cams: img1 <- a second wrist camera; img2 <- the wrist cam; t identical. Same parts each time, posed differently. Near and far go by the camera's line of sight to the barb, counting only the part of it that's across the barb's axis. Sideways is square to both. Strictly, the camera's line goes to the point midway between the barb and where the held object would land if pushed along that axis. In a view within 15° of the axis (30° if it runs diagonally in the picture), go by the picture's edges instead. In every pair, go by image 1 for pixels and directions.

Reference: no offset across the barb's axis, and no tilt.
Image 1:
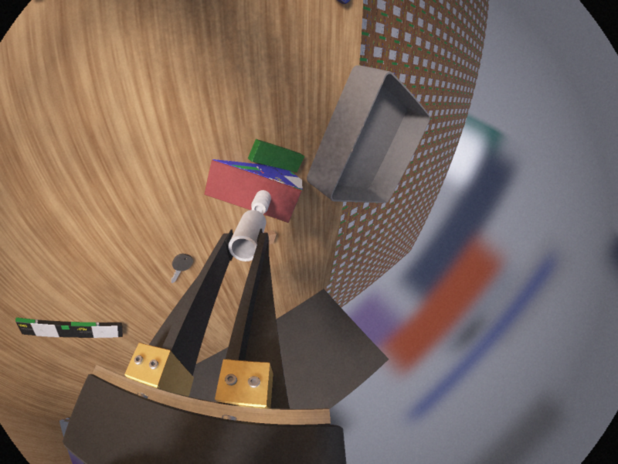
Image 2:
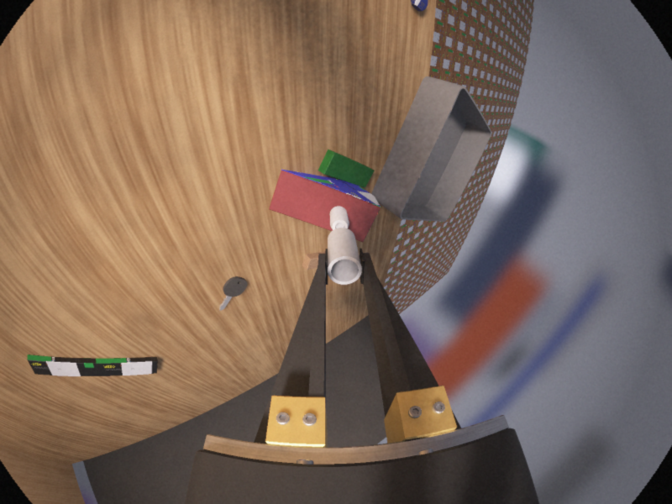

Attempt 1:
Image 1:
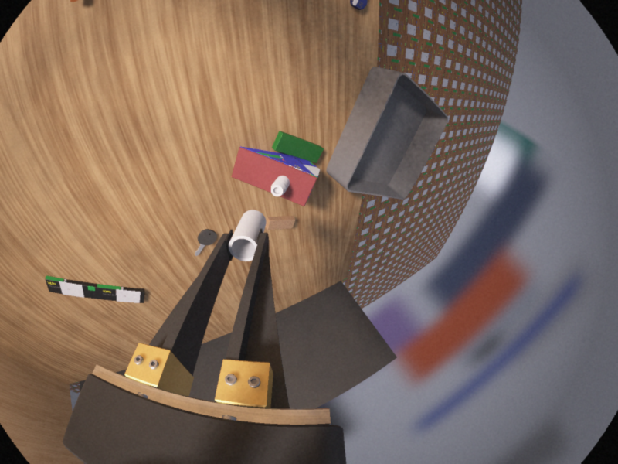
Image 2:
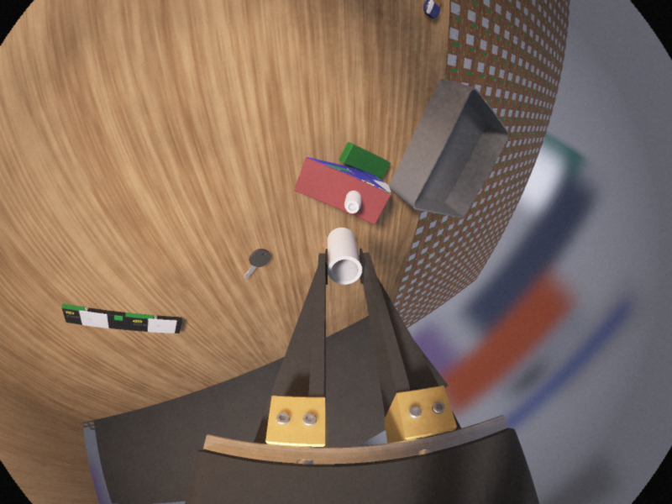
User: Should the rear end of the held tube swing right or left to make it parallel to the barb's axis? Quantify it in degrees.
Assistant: Left, 8°

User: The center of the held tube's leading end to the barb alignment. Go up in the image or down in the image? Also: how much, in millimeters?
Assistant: Up, 3.8 mm

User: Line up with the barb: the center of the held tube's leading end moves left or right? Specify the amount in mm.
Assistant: Right, 4.6 mm
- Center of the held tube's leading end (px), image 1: x=253, y=221
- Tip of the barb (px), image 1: x=276, y=190
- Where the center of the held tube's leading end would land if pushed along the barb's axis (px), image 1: x=272, y=193

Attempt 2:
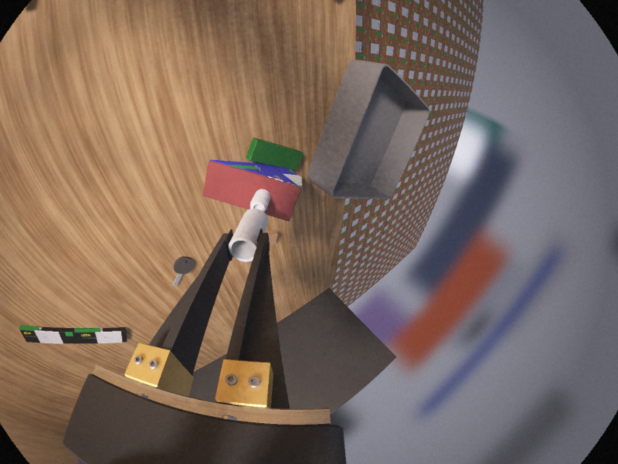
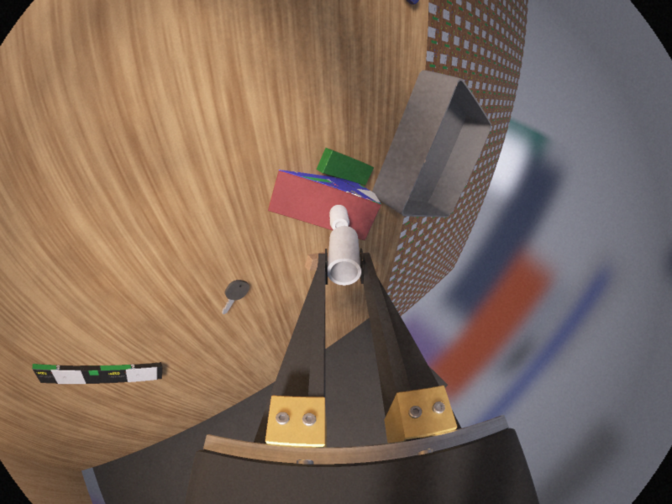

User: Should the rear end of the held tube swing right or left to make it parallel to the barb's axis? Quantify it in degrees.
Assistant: Right, 1°

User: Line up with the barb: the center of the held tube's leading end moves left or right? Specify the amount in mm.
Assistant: Left, 2.0 mm
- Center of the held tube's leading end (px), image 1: x=255, y=219
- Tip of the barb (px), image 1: x=257, y=208
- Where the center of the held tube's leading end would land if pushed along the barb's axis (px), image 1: x=259, y=208

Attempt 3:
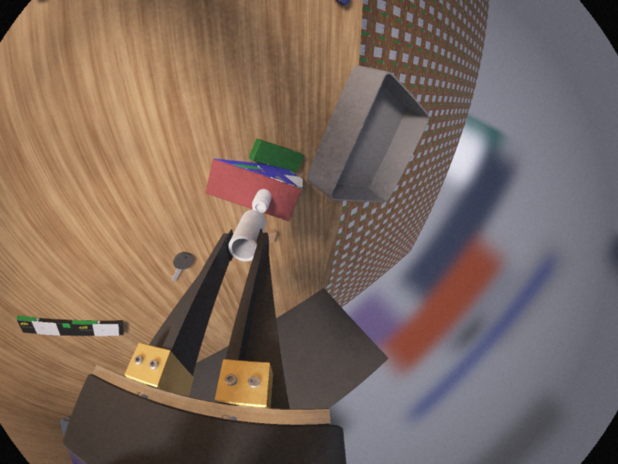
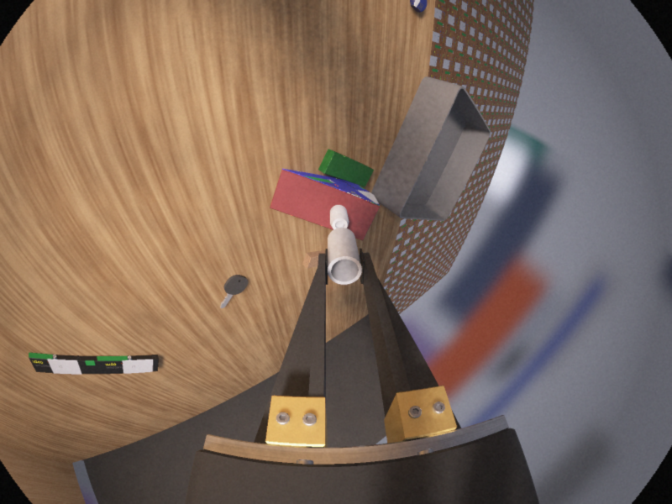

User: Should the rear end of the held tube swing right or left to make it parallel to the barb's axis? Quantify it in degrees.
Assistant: 0°

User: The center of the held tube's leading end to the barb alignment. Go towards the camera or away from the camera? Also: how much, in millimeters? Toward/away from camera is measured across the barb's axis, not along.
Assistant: Towards, 0.1 mm
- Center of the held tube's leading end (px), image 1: x=253, y=221
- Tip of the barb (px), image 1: x=259, y=207
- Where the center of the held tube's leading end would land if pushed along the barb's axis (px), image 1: x=259, y=207

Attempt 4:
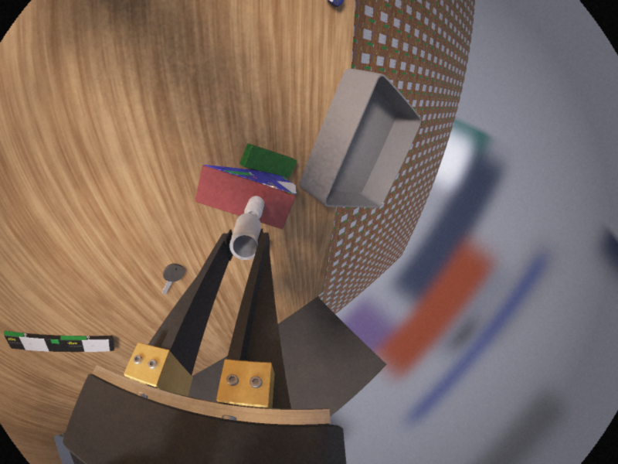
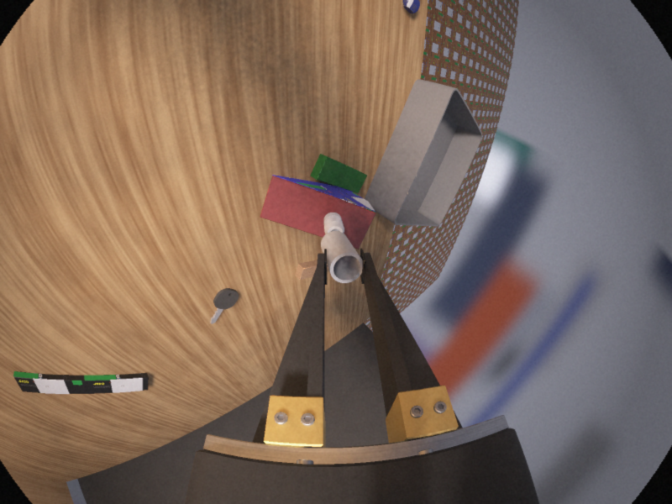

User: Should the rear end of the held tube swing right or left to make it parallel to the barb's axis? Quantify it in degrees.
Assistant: Left, 4°

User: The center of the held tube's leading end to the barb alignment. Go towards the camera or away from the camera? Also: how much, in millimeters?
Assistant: Towards, 2.8 mm

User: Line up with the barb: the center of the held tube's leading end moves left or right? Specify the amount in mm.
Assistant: Right, 0.5 mm
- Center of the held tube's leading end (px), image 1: x=248, y=224
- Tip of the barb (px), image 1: x=252, y=215
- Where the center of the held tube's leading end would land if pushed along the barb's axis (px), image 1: x=250, y=217

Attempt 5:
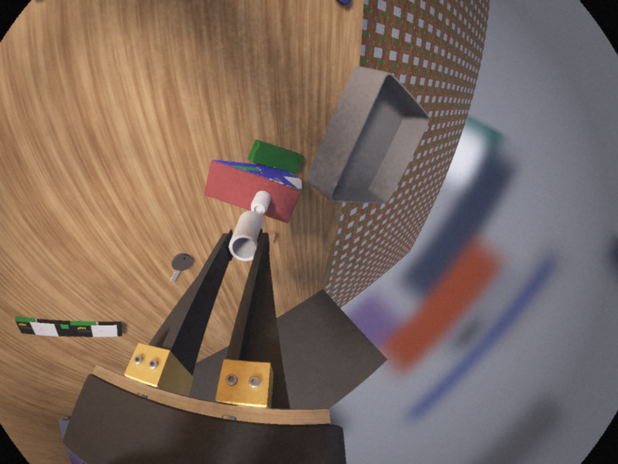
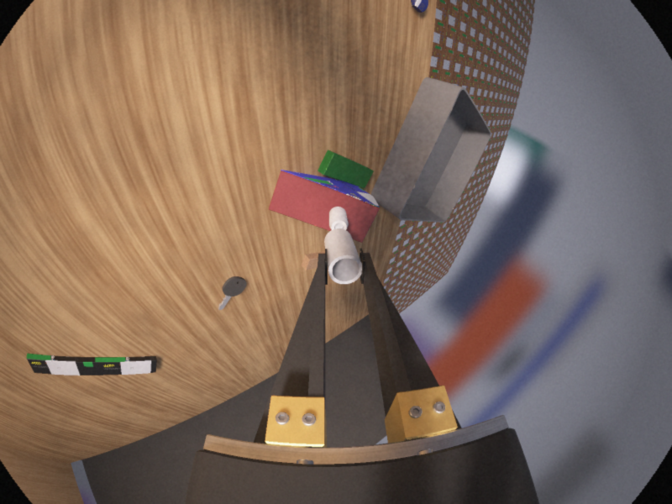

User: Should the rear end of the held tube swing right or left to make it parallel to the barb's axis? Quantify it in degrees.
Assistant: Left, 3°

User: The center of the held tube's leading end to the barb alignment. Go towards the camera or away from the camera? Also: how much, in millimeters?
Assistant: Towards, 0.9 mm

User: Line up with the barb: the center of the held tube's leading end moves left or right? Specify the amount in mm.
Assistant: Right, 1.5 mm
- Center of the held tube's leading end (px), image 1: x=251, y=222
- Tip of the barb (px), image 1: x=258, y=209
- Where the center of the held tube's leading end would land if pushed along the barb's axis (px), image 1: x=256, y=209
